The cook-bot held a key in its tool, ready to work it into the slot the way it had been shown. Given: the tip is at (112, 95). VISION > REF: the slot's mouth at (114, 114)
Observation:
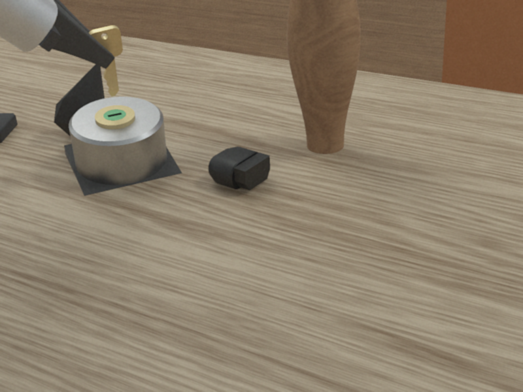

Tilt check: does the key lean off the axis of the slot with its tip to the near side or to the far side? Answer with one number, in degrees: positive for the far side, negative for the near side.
+8
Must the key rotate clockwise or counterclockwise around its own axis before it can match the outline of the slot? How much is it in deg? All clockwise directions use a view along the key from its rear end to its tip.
Unclear from this view: probably between 15° clockwise and 21° counterclockwise. I'd look again from closer, or from another side.
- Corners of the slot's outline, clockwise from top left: (107, 115), (121, 112), (122, 114), (108, 117)
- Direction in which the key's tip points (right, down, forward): [-0.01, 0.72, 0.69]
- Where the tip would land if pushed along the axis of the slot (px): (115, 113)
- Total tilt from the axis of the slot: 8°
